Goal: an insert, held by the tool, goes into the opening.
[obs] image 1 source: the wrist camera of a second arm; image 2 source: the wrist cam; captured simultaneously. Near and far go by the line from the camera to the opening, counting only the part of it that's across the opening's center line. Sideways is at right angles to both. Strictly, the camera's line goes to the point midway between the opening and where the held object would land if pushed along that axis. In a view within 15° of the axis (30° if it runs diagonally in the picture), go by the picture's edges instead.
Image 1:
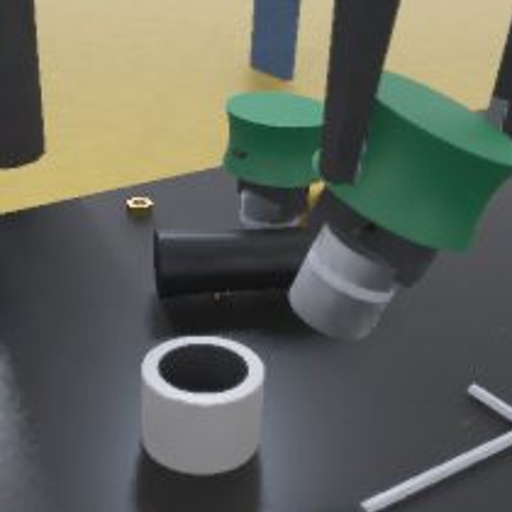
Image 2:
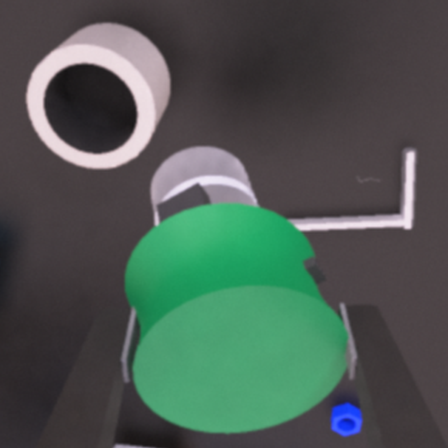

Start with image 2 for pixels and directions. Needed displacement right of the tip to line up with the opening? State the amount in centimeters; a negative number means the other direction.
-3.11
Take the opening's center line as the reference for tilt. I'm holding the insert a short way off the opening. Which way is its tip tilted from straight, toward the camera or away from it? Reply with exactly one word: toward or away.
toward
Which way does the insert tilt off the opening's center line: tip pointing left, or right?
Left
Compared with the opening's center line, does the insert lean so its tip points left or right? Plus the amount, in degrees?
19.1° left
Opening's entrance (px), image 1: (203, 367)
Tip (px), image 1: (328, 313)
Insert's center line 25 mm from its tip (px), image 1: (377, 226)
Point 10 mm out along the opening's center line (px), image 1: (204, 334)
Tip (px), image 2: (198, 185)
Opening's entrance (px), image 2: (90, 110)
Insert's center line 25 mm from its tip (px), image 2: (217, 258)
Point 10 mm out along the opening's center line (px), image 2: (78, 124)
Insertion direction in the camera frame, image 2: [0.08, -0.48, 0.87]
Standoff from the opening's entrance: 1.54 cm
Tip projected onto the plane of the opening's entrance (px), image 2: (206, 158)
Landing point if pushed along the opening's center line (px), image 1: (320, 364)
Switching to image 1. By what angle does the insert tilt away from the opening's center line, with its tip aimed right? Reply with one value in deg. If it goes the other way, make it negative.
-19.2
